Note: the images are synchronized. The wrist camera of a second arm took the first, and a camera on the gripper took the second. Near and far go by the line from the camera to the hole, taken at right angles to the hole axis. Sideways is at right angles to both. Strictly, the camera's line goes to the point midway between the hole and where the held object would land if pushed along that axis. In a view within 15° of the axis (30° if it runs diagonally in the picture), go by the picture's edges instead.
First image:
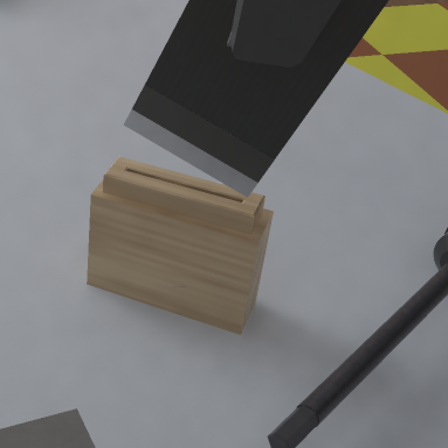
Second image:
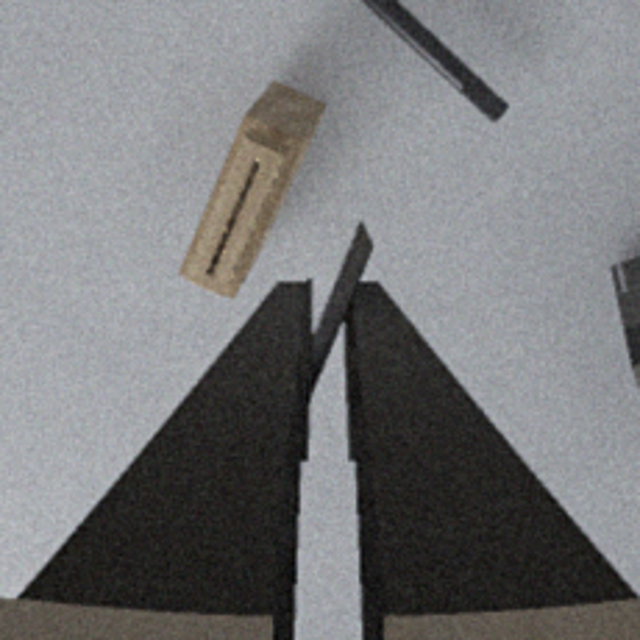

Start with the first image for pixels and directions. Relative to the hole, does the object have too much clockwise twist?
No.
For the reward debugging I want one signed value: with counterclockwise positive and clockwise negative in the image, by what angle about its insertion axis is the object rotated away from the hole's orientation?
3°
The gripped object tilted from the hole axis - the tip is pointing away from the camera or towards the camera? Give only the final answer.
away
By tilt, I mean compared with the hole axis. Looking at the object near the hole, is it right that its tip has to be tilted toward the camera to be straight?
Yes
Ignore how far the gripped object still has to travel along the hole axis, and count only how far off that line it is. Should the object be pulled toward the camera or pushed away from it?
pushed
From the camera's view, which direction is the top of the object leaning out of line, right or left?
Right
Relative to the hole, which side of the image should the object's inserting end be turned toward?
Right
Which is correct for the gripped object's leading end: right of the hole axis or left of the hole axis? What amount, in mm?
0.2 mm left
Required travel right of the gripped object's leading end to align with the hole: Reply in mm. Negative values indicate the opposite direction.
0.2
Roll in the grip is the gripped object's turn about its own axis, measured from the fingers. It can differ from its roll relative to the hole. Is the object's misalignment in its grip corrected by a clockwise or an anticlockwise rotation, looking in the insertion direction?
Anticlockwise
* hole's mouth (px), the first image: [183, 184]
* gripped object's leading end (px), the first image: [185, 160]
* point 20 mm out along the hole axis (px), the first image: [193, 104]
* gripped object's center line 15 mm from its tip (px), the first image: [222, 100]
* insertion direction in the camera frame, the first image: [-0.02, 0.82, 0.57]
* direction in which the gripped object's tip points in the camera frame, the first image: [-0.33, 0.66, 0.67]
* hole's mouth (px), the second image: [232, 220]
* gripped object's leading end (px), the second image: [332, 289]
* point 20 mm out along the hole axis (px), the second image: [204, 261]
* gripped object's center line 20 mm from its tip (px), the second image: [333, 306]
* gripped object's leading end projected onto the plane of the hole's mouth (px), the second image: [349, 242]
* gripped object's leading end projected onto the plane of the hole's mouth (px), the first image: [175, 248]
